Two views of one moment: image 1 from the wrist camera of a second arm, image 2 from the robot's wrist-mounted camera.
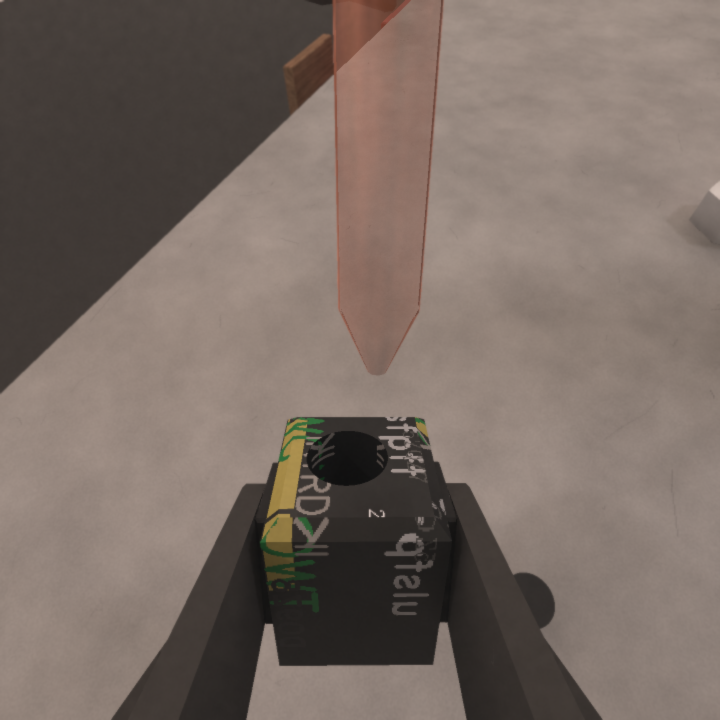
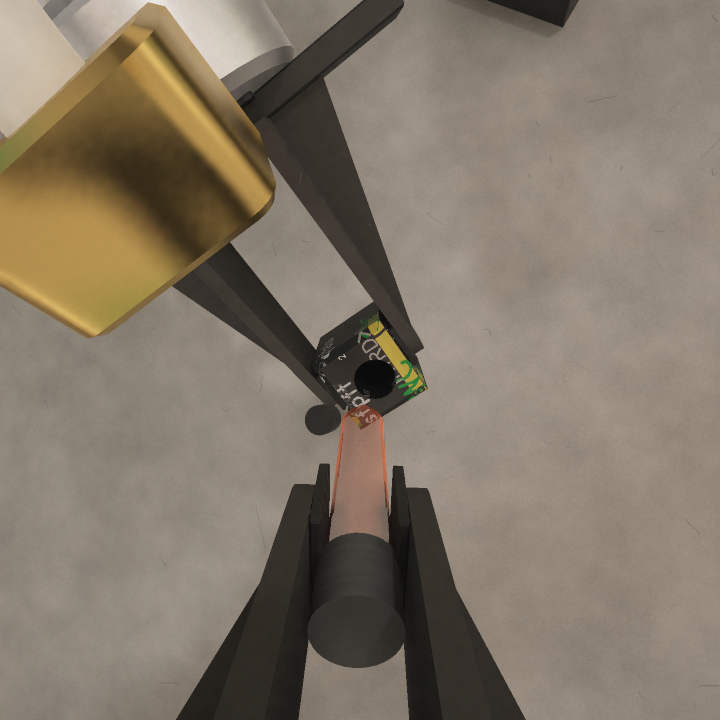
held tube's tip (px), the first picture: (376, 370)
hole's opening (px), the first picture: (347, 456)
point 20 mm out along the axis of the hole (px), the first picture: (345, 340)
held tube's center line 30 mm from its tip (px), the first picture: (384, 124)
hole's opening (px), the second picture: (375, 379)
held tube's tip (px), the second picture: (362, 409)
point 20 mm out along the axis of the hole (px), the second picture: (376, 408)
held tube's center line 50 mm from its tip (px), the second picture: (358, 545)
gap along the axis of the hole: 15.4 mm
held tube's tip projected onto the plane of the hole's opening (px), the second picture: (363, 386)
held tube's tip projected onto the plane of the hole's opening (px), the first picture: (374, 456)
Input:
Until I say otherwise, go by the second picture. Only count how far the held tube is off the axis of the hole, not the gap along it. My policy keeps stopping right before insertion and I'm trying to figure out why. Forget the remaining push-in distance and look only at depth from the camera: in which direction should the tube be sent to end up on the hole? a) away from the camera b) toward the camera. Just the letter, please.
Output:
b
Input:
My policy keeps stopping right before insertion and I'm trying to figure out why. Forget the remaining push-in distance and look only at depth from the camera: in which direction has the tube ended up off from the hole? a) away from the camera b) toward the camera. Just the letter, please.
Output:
a
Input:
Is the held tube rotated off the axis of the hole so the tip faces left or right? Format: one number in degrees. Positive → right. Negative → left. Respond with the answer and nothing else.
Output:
0
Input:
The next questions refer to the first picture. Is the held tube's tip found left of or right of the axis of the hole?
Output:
right
